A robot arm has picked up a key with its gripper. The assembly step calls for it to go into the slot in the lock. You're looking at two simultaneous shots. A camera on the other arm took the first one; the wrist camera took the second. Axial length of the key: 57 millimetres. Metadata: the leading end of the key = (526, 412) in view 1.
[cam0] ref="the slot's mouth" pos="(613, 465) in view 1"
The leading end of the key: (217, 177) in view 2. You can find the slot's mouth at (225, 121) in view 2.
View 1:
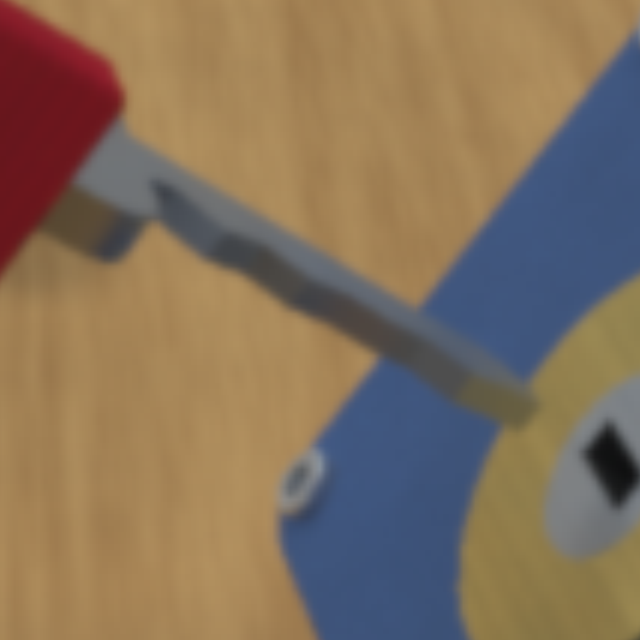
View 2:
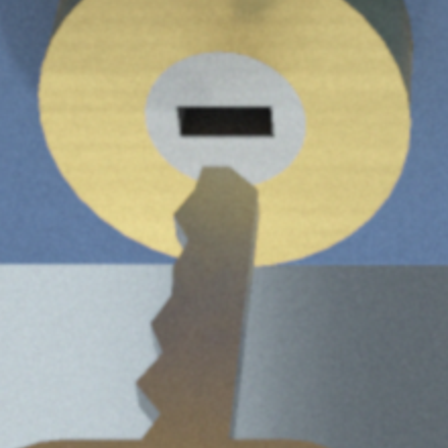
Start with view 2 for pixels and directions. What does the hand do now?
It's lined up and straight, so guide it straight in.
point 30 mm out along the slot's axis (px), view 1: (239, 242)
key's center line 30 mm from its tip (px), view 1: (138, 180)
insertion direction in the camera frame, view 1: [0.75, 0.45, 0.48]
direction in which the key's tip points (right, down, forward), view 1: [0.75, 0.45, 0.48]
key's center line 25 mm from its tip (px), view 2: (186, 392)
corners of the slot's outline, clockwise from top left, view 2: (176, 105), (272, 105), (274, 136), (179, 136)
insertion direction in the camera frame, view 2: [0.00, -0.74, 0.68]
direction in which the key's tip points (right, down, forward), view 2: [0.00, -0.74, 0.68]
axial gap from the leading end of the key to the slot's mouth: 7 mm
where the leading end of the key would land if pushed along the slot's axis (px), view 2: (224, 122)
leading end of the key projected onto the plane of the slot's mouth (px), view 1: (614, 464)
